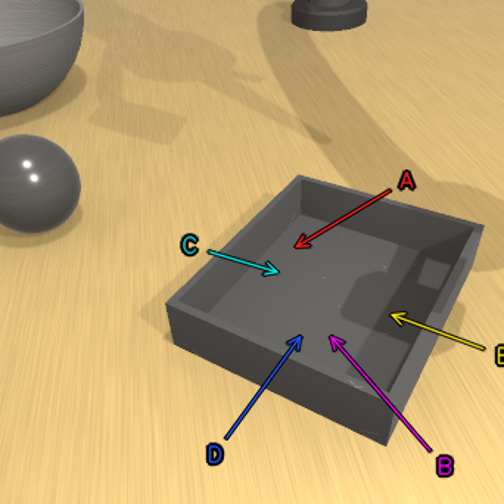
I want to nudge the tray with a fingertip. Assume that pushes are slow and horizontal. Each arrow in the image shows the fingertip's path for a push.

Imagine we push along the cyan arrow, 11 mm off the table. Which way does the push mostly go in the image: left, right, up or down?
right

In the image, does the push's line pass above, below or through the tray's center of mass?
Through it

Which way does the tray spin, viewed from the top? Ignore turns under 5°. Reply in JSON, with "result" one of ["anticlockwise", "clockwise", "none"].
{"result": "none"}
